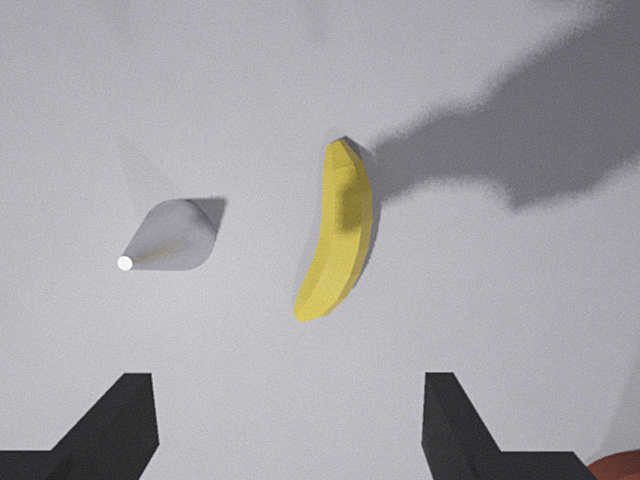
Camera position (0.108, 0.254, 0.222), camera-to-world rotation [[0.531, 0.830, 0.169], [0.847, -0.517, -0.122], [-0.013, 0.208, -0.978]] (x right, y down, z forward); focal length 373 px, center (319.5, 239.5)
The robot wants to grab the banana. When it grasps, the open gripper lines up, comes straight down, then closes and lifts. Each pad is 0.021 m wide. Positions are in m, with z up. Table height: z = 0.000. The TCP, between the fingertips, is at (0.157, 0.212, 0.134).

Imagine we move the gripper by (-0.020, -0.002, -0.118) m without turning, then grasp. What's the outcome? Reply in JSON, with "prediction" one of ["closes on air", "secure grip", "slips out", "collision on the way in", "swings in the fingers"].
{"prediction": "collision on the way in"}
